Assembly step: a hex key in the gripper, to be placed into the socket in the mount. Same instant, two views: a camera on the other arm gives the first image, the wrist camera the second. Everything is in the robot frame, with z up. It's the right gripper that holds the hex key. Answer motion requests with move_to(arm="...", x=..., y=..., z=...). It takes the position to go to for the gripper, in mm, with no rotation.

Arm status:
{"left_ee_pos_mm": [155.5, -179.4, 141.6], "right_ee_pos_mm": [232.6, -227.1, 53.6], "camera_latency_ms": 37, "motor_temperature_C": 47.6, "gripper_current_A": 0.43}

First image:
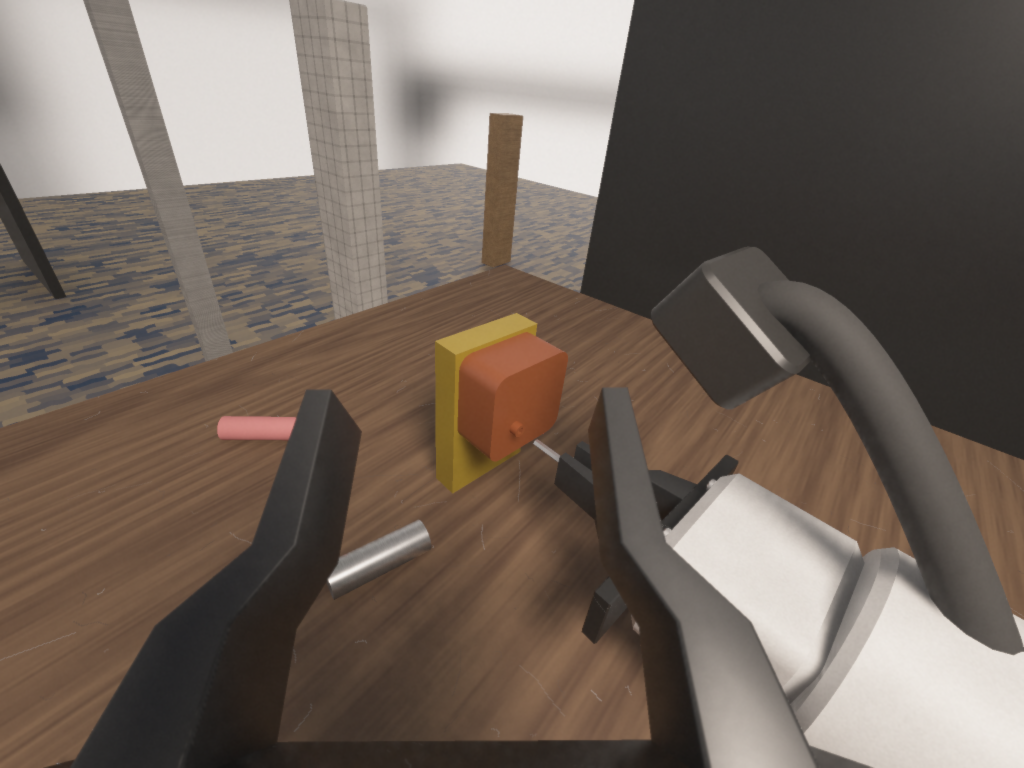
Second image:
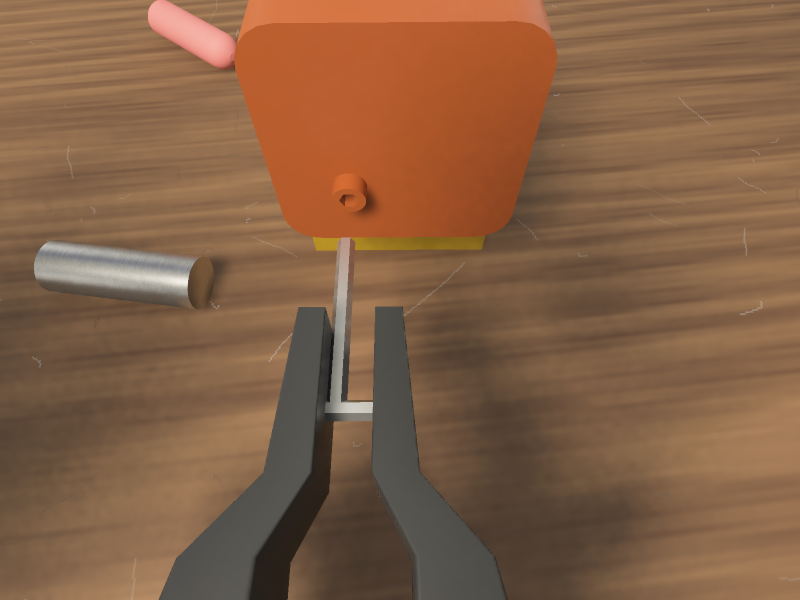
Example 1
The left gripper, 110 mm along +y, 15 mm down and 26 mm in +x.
move_to(arm="left", x=181.5, y=-69.4, z=126.6)
